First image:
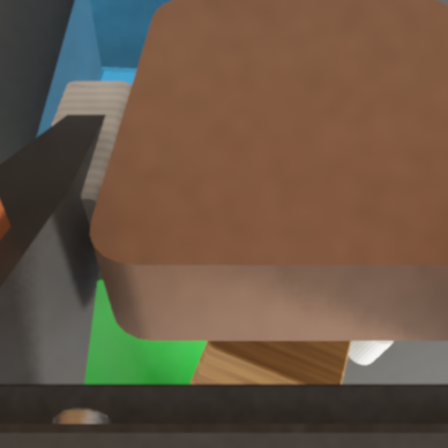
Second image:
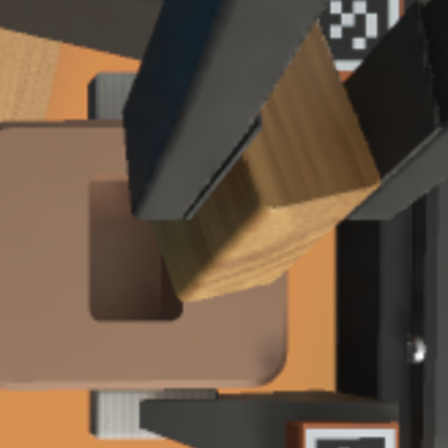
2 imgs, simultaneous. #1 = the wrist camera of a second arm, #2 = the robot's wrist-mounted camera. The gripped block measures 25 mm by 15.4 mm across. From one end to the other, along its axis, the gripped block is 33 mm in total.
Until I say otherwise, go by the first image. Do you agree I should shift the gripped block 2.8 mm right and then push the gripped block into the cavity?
Not yet. Tilt the gripped block's tail end 18.7° right, pivoting on its leading end. Turn it 13.4° clockwise, as seen from its tail end. Then make that move, and guide it straight in.

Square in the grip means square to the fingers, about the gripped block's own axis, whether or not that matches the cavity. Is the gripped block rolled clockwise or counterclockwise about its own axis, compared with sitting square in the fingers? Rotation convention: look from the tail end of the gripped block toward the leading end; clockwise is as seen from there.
counterclockwise

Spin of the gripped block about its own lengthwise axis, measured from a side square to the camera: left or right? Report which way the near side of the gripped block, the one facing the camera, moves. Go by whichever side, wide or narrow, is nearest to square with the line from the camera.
right
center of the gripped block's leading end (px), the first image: (283, 337)
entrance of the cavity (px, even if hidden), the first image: (294, 187)
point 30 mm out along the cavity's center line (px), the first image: (297, 308)
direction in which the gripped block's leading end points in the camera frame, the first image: [0.32, -0.75, -0.58]
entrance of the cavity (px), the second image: (136, 247)
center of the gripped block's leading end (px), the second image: (200, 213)
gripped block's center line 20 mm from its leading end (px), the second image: (251, 152)
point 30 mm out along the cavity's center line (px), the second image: (184, 236)
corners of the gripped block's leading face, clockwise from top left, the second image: (124, 147), (221, 126), (279, 281), (179, 305)
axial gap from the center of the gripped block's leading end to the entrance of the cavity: 39.1 mm
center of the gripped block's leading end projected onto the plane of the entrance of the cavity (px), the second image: (135, 231)
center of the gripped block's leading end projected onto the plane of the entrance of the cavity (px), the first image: (275, 186)

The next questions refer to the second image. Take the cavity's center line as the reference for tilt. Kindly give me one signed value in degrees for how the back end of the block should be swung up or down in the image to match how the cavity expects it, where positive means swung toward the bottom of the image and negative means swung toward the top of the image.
+18.6°

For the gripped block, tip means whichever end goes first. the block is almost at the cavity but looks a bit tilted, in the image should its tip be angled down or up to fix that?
its tip should be angled up.
